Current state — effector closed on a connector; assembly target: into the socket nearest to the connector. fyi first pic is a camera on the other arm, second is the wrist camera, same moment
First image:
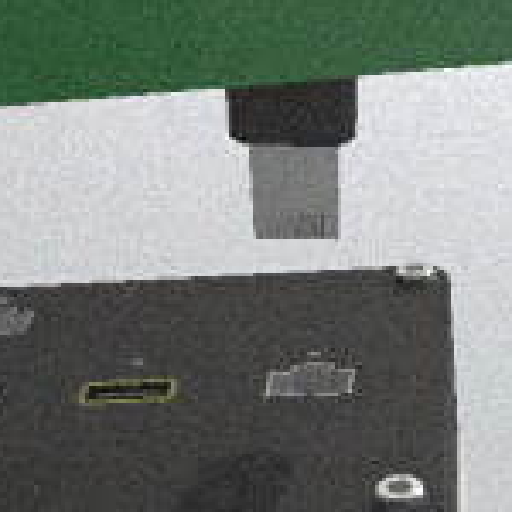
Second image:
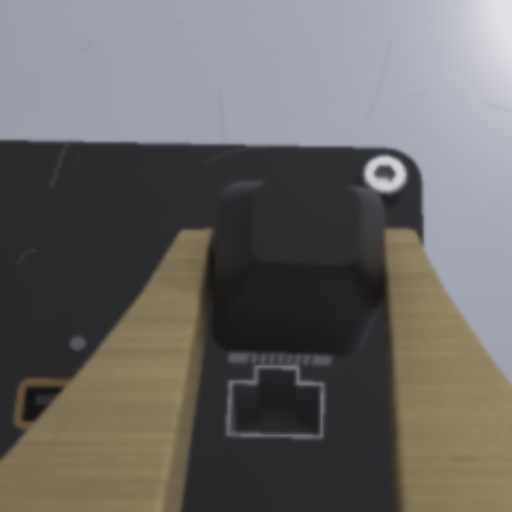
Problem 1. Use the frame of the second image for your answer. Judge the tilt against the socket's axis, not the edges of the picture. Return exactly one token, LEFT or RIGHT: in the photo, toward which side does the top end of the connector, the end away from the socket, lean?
RIGHT

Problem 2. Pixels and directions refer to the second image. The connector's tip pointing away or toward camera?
away

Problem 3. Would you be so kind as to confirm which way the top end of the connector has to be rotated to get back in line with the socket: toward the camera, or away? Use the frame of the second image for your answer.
Away

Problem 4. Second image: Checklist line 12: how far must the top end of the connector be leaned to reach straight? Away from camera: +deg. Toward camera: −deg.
7°

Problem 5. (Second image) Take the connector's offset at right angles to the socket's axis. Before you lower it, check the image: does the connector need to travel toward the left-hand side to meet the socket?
Yes

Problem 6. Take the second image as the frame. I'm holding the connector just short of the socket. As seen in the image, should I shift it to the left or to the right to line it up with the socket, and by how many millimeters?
To the left, 1.0 mm

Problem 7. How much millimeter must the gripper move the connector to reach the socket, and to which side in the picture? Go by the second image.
1.0 mm to the left
